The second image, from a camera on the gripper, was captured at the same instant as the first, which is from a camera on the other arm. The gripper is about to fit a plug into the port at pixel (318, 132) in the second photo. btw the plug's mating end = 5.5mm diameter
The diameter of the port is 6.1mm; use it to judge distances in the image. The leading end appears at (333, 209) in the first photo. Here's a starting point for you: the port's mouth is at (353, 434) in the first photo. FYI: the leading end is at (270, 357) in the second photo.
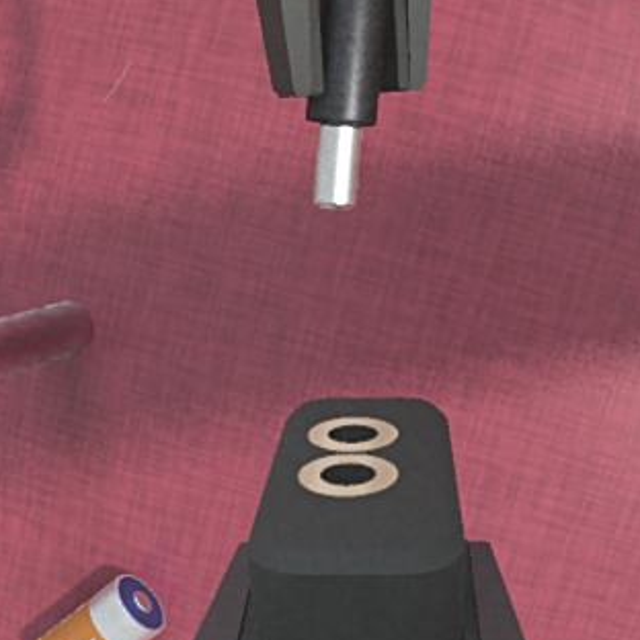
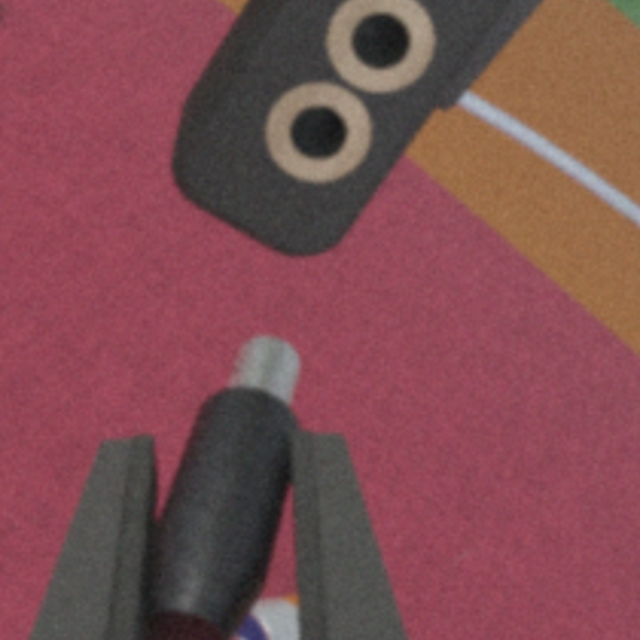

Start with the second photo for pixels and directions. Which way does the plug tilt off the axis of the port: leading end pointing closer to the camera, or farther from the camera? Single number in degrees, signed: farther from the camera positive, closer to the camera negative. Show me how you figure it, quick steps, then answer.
Leading end at (270, 357)
30 mm back along its center line: (200, 587)
If it were straight, that would be at (265, 570)
The difference has a component of 20.1 px farther from the camera
At about 10.96 px/mm, that's 20.1 / 10.96 = 1.8 mm
Its rear end leans asin(1.8 / 30) = 3° that way, so its leading end points closer to the camera
So: -3
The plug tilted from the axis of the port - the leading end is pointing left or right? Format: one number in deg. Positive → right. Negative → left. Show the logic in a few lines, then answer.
Leading end at (270, 357)
30 mm back along its center line: (200, 587)
If it were straight, that would be at (265, 570)
The difference has a component of 66.0 px left
At about 14.26 px/mm, that's 66.0 / 14.26 = 4.6 mm
Its rear end leans asin(4.6 / 30) = 9° that way, so its leading end points right
So: +9
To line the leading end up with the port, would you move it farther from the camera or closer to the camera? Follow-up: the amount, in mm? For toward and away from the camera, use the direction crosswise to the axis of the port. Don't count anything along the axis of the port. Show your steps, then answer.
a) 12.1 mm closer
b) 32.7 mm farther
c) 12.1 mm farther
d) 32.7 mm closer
The second photo: leading end at (270, 357), port at (318, 132)
The first photo: leading end at (333, 209), port at (353, 434)
Let g be the gap along the axis, d the offset away from the second photo's camera, and s the offset to the right in the second photo
s ≈ -4.9 mm
In the second photo it looks 19.6 mm out along the axis: 0.34 g + 0.94 d + 0.05 s = 19.6
In the first photo it looks 28.0 mm out along the axis: 0.93 g + 0.32 d - 0.19 s = 28.0
Solving: g = 24.9 mm, d = 12.1 mm
So: a
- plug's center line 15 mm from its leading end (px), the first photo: (343, 90)
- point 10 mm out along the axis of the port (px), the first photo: (350, 353)
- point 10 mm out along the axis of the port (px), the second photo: (321, 168)
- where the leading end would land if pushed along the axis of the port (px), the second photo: (273, 240)
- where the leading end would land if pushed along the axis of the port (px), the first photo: (338, 398)
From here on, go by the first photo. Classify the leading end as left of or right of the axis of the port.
left
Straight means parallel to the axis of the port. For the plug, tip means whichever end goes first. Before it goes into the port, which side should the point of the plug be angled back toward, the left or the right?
It should be angled back toward the right.
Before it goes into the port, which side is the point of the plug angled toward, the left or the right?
It's angled toward the left.
